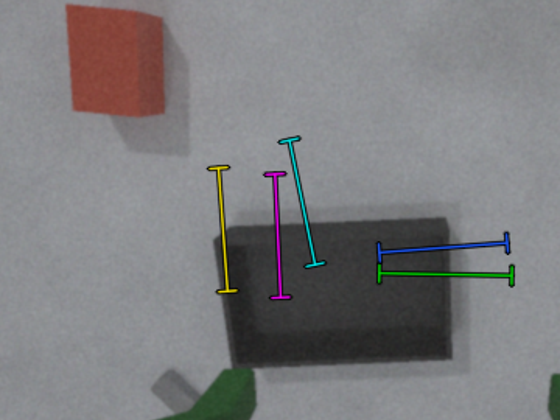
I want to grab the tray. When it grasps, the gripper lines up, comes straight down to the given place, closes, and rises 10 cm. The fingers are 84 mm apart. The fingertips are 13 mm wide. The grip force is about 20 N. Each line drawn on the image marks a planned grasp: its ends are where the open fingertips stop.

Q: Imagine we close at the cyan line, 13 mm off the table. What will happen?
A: It's held firmly, and lifts cleanly.
